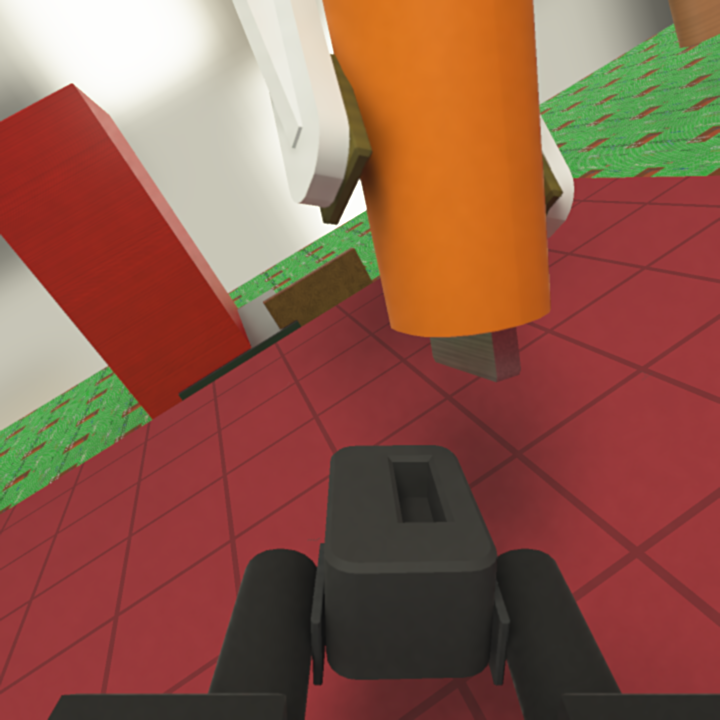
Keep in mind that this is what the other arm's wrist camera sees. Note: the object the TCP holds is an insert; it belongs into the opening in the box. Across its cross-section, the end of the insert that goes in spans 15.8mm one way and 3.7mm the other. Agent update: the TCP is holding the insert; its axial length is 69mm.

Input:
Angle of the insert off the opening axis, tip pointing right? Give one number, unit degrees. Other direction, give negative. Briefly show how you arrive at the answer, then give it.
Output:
Tip at (473, 367)
30 mm back along its center line: (442, 139)
If it were straight, that would be at (486, 134)
The difference has a component of 44.2 px left
At about 8.21 px/mm, that's 44.2 / 8.21 = 5.4 mm
Its tail end leans asin(5.4 / 30) = 10° that way, so its tip points right
Answer: 10
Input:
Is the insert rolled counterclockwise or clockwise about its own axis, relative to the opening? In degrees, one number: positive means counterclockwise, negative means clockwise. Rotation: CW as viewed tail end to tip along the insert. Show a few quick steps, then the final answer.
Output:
Across its tip, its midline runs from (463, 371) to (484, 364)
Matched to the opening, that would run from (461, 370) to (486, 365)
So it's rolled about 21° counterclockwise
Answer: 21
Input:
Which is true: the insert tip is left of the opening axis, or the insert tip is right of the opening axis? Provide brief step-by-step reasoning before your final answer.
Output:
Tip at (473, 367), opening at (417, 484)
Gap along the axis ≈ 18.2 mm
Pushed straight in, it lands at (467, 486)
Its miss has a component of 50.1 px right
Scale that way ≈ 6.88 px/mm
Offset = 50.1 / 6.88 = 7.3 mm
Answer: Right
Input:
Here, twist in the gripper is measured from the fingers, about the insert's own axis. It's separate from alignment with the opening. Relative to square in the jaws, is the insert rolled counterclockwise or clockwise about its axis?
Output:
Clockwise
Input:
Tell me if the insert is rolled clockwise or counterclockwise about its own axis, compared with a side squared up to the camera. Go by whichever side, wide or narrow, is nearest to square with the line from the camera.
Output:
Counterclockwise
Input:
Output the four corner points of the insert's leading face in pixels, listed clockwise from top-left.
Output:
(435, 362), (455, 356), (519, 374), (496, 382)
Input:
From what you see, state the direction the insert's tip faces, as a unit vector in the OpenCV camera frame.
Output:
[0.18, 0.95, 0.24]
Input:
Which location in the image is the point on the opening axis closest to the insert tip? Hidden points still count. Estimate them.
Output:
(420, 366)
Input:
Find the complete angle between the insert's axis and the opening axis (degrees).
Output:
10°
